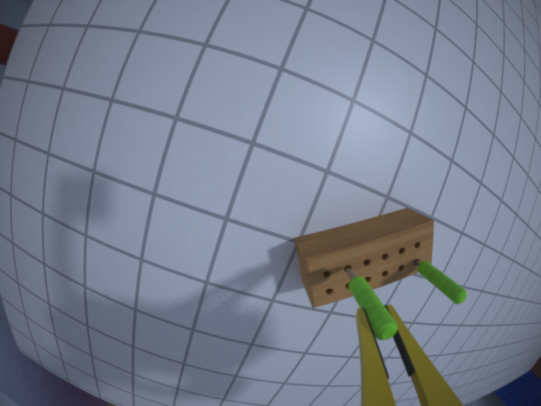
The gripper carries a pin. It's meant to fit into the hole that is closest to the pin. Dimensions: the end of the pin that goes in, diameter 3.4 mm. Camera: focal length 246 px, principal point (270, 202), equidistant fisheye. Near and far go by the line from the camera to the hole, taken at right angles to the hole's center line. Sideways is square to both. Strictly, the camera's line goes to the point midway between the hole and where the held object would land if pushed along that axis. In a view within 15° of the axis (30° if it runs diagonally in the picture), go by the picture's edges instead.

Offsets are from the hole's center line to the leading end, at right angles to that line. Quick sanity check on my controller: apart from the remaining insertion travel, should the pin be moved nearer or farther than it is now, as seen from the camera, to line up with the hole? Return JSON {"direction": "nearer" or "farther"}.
{"direction": "farther"}

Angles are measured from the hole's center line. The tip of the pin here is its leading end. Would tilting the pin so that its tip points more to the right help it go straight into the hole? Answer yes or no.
no

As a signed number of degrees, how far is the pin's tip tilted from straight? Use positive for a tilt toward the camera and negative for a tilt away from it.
-5.2°

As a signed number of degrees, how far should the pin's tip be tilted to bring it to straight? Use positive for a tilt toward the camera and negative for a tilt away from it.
+5.2°
